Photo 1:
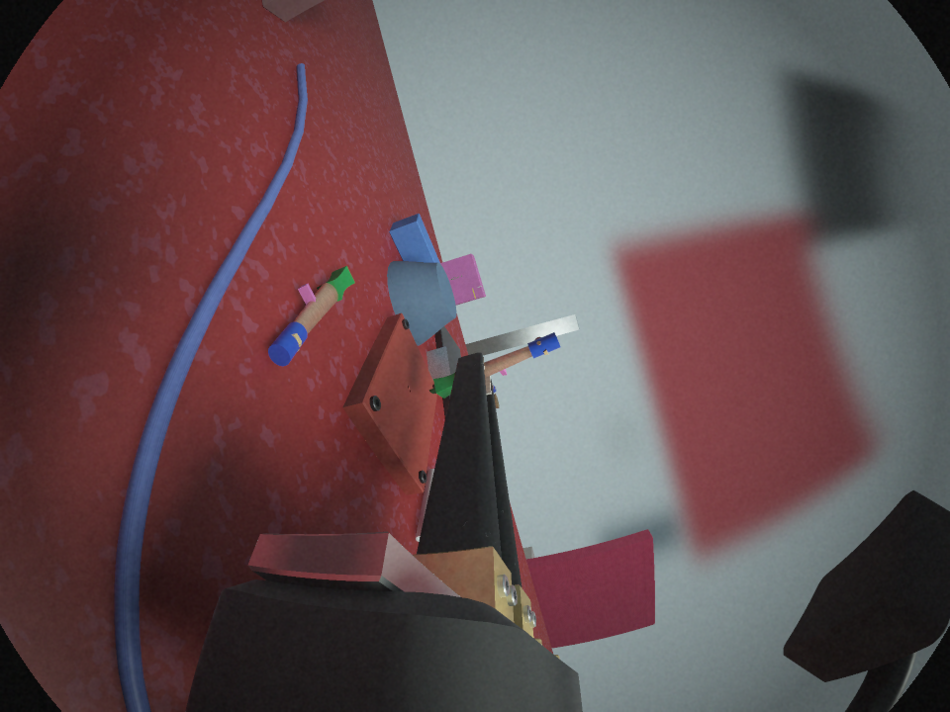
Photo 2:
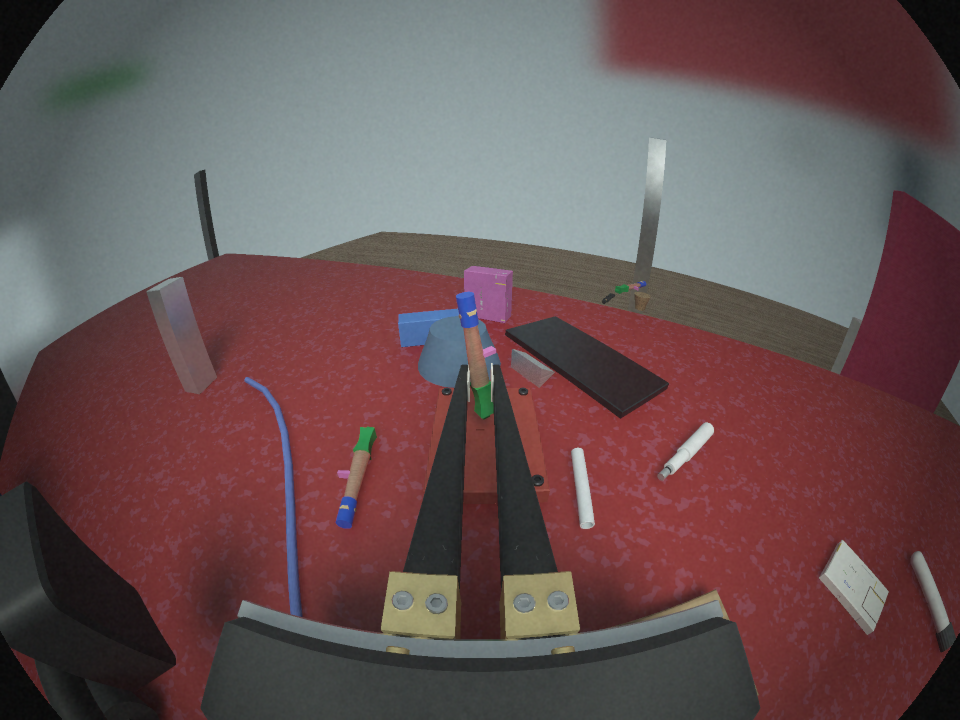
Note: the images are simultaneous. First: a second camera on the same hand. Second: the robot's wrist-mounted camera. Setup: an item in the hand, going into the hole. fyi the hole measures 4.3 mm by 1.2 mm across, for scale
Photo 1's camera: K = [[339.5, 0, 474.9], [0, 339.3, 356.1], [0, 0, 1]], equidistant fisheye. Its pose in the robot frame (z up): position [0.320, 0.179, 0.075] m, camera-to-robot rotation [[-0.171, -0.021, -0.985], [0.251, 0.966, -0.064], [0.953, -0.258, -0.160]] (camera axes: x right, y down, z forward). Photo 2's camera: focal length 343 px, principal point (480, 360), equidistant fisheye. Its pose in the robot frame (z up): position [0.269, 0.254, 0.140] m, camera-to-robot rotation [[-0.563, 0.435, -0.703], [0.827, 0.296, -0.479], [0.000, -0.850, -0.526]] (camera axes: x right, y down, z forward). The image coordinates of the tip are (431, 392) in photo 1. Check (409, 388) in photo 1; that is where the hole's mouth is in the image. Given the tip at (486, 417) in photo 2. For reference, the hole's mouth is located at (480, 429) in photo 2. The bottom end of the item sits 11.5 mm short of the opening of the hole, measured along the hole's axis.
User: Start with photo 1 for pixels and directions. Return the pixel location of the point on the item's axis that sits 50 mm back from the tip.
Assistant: (523, 354)

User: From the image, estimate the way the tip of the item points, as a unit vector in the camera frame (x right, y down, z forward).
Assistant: [-0.90, 0.38, 0.21]

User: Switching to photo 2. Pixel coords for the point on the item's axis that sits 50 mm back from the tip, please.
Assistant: (471, 332)

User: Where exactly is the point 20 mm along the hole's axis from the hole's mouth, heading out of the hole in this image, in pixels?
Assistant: (480, 401)

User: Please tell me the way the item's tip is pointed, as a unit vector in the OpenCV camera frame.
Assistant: [0.14, 0.85, 0.50]

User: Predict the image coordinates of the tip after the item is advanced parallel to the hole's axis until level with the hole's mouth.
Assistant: (486, 433)

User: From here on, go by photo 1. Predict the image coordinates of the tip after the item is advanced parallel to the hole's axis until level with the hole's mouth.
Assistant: (410, 397)

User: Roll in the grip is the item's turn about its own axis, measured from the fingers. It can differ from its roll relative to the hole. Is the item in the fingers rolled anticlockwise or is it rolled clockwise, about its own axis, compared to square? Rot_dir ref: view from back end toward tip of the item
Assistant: Anticlockwise

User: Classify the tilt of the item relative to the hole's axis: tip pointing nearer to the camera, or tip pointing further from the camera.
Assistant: Further

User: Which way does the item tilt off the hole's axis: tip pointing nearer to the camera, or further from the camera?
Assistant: Further

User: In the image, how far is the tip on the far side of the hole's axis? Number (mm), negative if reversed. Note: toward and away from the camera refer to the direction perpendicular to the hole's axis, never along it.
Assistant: -0.8

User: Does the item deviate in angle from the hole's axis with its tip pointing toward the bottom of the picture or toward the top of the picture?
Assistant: Down

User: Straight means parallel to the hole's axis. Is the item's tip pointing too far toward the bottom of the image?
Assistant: Yes

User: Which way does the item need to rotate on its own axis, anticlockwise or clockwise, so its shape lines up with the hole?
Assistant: Clockwise

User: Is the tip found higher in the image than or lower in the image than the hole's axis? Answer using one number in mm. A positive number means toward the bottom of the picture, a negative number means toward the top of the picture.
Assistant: +4.4
